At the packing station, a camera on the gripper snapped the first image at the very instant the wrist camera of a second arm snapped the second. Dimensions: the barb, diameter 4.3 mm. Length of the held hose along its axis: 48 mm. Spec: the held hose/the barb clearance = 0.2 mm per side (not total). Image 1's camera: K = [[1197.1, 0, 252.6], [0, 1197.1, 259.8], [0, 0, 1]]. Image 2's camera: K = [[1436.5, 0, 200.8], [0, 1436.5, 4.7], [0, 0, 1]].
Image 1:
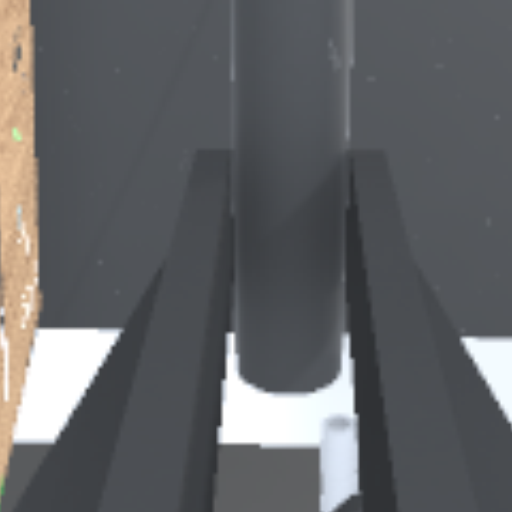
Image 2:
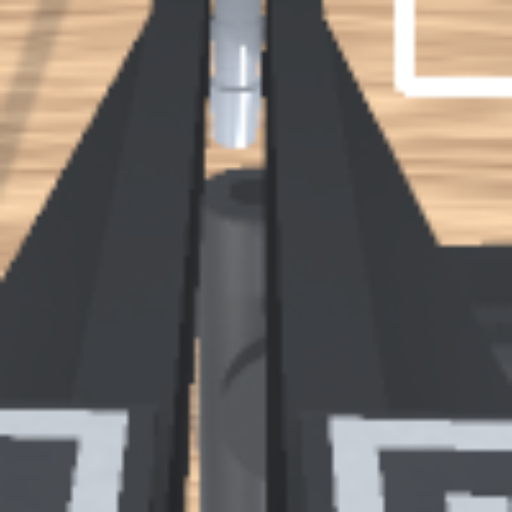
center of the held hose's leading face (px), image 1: (288,368)
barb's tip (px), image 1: (339,423)
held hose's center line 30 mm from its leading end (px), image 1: (290,66)
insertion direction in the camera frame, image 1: [0.05, 0.91, 0.41]
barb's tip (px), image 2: (234,138)
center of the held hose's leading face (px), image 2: (253,191)
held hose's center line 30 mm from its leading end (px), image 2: (255,489)
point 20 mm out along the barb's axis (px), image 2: (230,351)
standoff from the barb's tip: 7.3 mm
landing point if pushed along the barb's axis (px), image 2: (255,112)
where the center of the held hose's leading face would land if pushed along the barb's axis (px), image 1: (291,433)
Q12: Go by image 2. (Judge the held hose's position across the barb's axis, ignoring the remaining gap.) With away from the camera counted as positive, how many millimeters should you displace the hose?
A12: -4.8 mm
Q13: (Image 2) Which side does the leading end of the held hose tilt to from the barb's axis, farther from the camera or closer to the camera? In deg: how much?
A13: farther, 2°
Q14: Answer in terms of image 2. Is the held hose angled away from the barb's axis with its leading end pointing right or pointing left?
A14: left
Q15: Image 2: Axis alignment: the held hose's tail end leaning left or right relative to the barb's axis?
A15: right
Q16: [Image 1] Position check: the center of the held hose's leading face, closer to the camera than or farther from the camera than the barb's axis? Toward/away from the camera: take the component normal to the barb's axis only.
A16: closer
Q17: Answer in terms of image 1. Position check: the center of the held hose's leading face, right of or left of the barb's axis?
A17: left
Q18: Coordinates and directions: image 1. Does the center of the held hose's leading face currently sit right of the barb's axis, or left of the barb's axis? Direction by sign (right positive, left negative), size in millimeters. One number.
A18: -4.8
